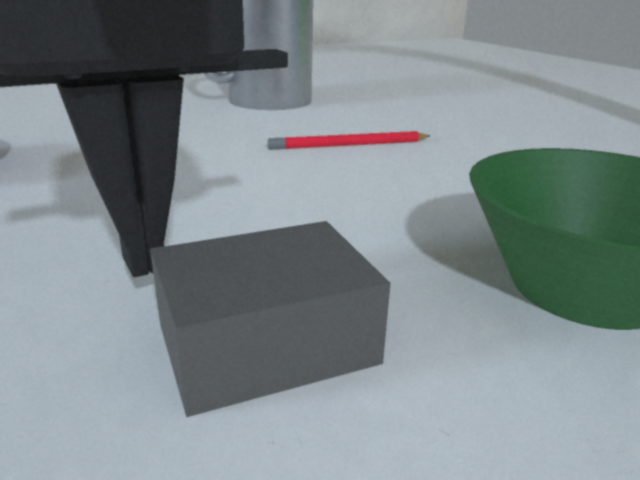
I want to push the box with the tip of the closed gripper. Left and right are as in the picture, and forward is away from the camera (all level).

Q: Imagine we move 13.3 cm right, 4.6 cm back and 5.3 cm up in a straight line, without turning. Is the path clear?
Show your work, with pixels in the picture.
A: Path of the gripper's tip: (144, 263) to (530, 191)
Height above the table: 1.7 cm to 7.0 cm
After 1.8 cm, a finger hits the box at (165, 246).
Answer: No
